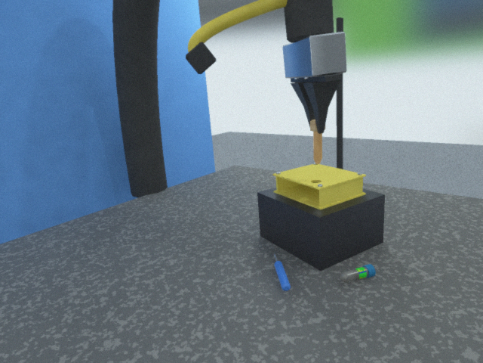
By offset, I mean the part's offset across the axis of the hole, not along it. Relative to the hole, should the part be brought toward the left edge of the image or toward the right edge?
It should be brought toward the left edge.
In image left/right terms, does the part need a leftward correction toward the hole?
Yes
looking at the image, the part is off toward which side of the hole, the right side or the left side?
the right side
